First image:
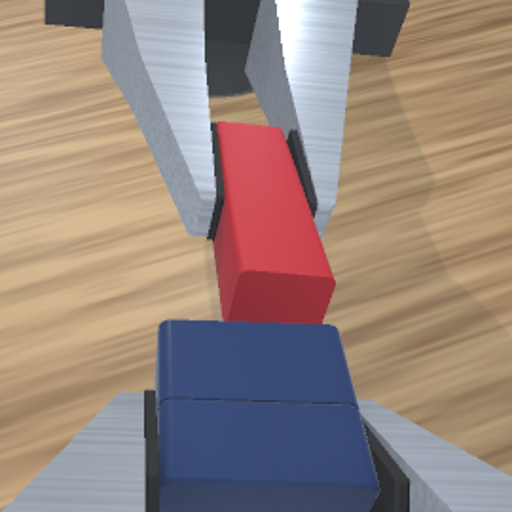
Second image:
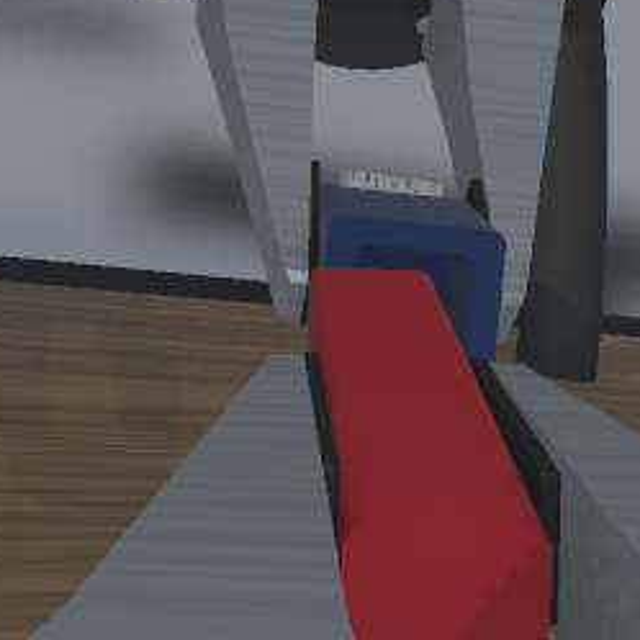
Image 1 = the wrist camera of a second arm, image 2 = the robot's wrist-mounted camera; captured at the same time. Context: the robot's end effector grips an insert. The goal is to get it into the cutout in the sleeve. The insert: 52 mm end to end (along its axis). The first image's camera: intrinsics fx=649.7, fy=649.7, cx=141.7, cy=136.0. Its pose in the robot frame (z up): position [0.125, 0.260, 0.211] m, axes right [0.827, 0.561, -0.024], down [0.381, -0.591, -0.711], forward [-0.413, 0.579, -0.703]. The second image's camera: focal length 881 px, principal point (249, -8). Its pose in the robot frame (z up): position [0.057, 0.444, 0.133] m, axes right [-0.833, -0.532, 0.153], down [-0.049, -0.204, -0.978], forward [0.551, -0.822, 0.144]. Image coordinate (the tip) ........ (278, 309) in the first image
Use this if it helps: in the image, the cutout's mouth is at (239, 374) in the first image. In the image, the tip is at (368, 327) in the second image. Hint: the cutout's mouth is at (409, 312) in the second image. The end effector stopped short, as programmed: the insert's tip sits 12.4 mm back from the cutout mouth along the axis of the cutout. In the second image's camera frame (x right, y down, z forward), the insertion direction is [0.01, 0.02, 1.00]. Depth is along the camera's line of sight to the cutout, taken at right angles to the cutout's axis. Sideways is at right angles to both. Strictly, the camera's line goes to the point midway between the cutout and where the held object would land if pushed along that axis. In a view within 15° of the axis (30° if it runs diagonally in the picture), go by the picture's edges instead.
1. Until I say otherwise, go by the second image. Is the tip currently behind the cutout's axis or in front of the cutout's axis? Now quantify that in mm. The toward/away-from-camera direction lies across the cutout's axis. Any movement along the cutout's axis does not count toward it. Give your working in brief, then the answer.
The second image: tip at (368, 327), cutout at (409, 312)
The first image: tip at (278, 309), cutout at (239, 374)
Let g be the gap along the axis, d the offset away from the second image's camera, and s the offset to the right in the second image
s ≈ -6.5 mm
In the second image it looks -0.7 mm out along the axis: 0.36 g + 0.93 d + 0.06 s = -0.7
In the first image it looks 10.4 mm out along the axis: 0.85 g - 0.41 d + 0.34 s = 10.4
Solving: g = 12.4 mm, d = -5.1 mm
=> in front, 5.1 mm
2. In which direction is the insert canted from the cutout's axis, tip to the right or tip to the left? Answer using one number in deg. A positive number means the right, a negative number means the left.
3
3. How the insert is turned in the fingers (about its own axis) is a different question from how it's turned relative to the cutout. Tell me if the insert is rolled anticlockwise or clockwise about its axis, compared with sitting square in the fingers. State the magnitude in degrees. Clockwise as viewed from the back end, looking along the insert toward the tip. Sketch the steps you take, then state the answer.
Across its tip, its midline runs from (307, 326) to (429, 329)
Square in the fingers, that would run from (307, 325) to (429, 330)
So it's rolled about 1° anticlockwise
=> anticlockwise, 1°
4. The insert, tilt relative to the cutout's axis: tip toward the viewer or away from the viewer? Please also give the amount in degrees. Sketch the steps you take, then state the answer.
If it were straight, the insert would be seen about 21° from end-on
It's seen about 27° from end-on
Its back end leans 27 - 21 = 6° away from the viewer, so its tip points toward the viewer
=> toward, 6°
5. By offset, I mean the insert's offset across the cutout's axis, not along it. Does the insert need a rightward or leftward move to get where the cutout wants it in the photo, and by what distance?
Rightward, 6.5 mm
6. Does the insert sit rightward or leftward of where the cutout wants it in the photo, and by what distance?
Leftward, 6.5 mm
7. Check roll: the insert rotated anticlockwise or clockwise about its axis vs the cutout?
anticlockwise
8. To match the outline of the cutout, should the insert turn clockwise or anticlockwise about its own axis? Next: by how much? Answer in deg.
clockwise, 5°
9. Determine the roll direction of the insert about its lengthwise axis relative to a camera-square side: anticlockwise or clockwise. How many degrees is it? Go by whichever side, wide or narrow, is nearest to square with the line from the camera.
clockwise, 15°
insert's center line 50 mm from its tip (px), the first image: (243, 159)
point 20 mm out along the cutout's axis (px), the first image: (229, 279)
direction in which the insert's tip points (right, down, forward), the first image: [-0.01, 0.51, -0.86]
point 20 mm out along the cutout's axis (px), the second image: (435, 364)
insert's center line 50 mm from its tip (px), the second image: (438, 606)
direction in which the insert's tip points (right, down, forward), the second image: [0.01, -0.10, 1.00]
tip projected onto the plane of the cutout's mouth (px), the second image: (358, 299)
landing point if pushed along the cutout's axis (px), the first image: (289, 371)
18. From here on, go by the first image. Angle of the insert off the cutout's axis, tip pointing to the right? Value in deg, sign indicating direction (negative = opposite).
2
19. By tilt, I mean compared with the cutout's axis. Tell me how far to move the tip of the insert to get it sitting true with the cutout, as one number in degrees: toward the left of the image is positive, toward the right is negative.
2°
